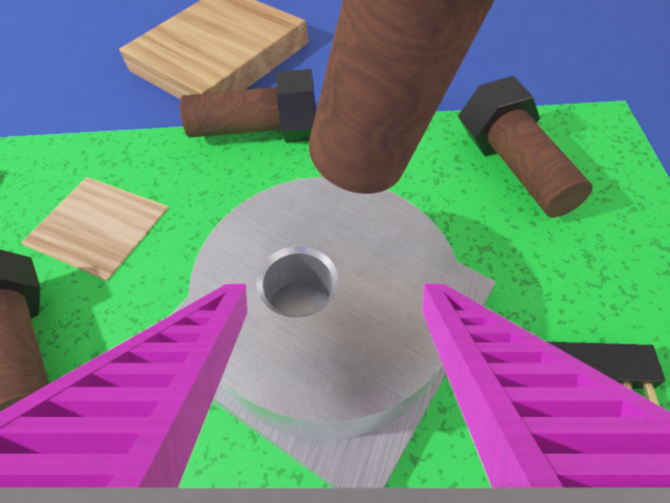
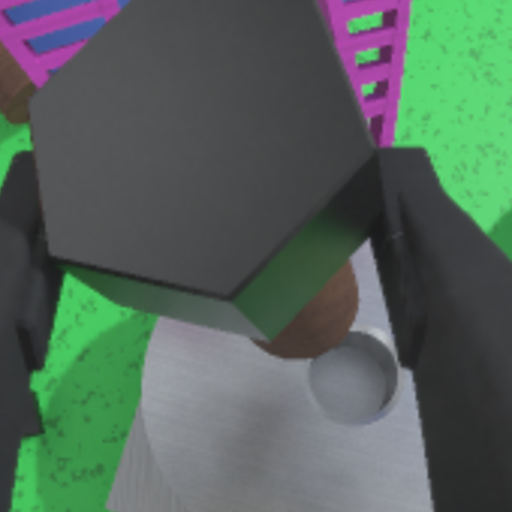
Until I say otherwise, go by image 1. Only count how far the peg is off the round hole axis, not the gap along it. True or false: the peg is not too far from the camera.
True
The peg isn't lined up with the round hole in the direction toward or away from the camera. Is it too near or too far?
Too near
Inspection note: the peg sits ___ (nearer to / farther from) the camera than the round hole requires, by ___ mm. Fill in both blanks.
Nearer to, 8.5 mm
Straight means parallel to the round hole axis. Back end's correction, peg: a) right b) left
b
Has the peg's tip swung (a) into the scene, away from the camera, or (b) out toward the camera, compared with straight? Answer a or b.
a
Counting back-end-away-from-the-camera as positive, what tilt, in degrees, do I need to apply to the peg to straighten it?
3 degrees
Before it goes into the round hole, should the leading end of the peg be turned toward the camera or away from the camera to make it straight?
toward
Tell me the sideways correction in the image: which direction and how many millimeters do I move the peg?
Left, 17.9 mm
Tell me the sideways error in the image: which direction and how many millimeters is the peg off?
Right, 17.9 mm
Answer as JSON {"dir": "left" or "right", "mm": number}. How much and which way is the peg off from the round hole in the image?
{"dir": "right", "mm": 17.9}
